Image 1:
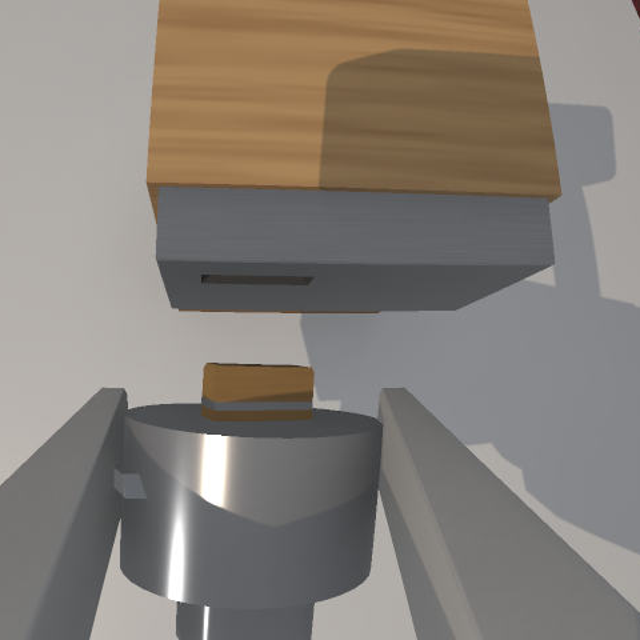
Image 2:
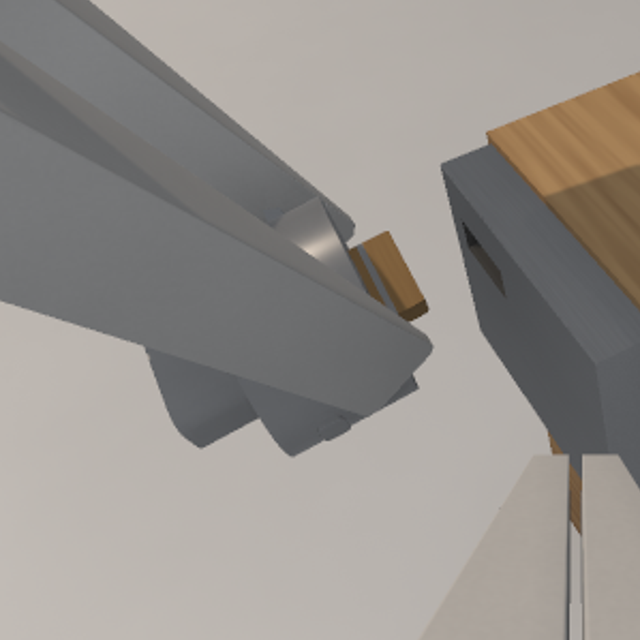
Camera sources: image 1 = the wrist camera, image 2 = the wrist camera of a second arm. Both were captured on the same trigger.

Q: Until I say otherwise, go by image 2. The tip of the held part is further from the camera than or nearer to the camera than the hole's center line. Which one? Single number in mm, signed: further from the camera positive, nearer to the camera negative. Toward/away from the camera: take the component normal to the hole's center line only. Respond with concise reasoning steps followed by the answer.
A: Image 2: tip at (409,270), hole at (483,259)
Image 1: tip at (259,365), hole at (256,280)
Let g be the gap along the axis, d the offset away from image 2's camera, and s the offset downward in image 2
s ≈ -3.8 mm
In image 2 it looks 13.7 mm out along the axis: 0.98 g + 0.21 d = 13.7
In image 1 it looks 0.6 mm across the axis (right is positive): -0.8 d + 0.6 s = 0.6
Solving: g = 14.8 mm, d = -3.6 mm
=> -3.6
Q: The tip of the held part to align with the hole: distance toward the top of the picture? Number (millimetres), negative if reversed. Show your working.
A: Tip at (409,270), hole at (483,259)
Gap along the axis ≈ 14.8 mm
Pushed straight in, it lands at (479,239)
Its miss has a component of 19.3 px toward the top of the picture
Scale that way ≈ 5.09 px/mm
Offset = 19.3 / 5.09 = 3.8 mm
=> -3.8
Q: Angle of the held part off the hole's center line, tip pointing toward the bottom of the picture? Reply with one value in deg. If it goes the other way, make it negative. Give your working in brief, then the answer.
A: Tip at (409,270)
30 mm back along its center line: (262,346)
If it were straight, that would be at (255,335)
The difference has a component of 12.4 px toward the bottom of the picture
At about 5.47 px/mm, that's 12.4 / 5.47 = 2.3 mm
Its back end leans asin(2.3 / 30) = 4° that way, so its tip points toward the top of the picture
=> -4
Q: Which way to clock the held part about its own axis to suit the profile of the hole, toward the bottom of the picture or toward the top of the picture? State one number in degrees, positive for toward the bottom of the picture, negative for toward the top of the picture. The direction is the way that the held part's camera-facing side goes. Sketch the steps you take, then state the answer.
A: Across its tip, its midline runs from (392,237) to (427,303)
Matched to the hole, that would run from (396,246) to (422,294)
So it's rolled about 22° toward the bottom of the picture
=> -22
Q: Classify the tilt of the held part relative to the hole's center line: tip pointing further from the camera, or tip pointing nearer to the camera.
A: nearer
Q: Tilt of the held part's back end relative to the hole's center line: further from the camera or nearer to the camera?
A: further
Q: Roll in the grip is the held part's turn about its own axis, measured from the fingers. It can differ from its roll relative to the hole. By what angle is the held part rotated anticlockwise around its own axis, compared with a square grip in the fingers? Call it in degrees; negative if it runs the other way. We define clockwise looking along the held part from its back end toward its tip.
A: -26
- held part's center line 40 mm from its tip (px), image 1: (245,600)
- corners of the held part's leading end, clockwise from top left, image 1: (206,362), (295,365), (312,367), (220,365)
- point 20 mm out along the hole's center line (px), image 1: (256,398)
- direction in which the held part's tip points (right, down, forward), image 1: [0.06, -0.99, 0.16]
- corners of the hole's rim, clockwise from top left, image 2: (463,224), (499,271), (504,295), (469,247)
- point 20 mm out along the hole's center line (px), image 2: (389,300)
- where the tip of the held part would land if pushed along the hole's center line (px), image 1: (260,274)
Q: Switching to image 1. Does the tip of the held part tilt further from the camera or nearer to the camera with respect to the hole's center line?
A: nearer
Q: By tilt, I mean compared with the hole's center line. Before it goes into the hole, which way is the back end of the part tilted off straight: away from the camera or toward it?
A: The back end is tilted 8° away from the camera.
